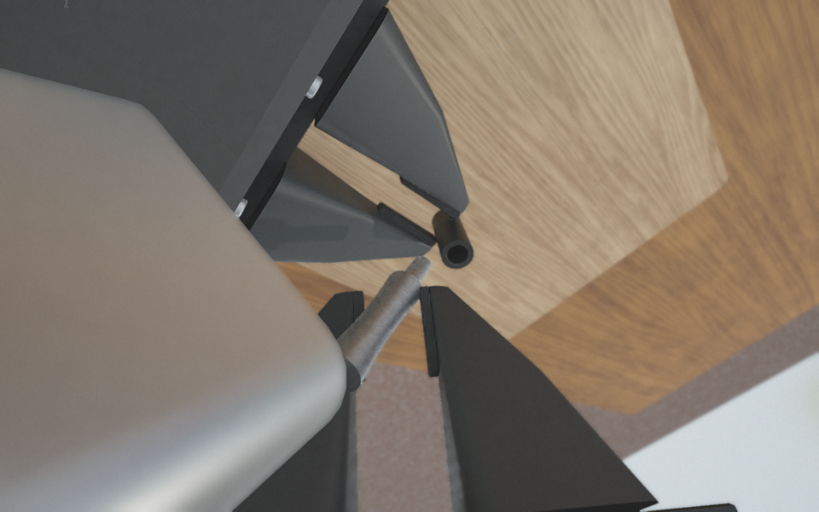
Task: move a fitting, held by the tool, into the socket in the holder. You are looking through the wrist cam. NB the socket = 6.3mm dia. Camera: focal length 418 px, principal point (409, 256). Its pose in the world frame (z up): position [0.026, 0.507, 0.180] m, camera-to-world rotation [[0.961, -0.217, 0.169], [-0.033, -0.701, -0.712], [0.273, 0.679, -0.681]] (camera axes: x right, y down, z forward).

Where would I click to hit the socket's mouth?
(457, 255)
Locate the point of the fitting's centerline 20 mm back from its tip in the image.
(393, 301)
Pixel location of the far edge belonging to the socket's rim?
(459, 263)
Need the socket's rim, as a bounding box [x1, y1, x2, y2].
[447, 245, 468, 264]
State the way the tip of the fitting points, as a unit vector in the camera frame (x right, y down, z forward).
[0.39, -0.46, 0.80]
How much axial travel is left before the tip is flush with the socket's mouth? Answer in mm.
3.0 mm
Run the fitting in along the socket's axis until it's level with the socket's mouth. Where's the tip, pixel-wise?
(421, 258)
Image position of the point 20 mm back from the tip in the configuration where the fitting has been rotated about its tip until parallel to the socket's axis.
(430, 304)
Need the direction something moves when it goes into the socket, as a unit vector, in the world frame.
[0.18, -0.27, -0.95]
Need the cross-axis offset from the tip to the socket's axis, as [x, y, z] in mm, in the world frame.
[10.6, 0.2, 2.0]
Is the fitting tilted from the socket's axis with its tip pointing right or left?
Right
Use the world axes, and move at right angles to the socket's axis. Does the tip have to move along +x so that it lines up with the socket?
Yes
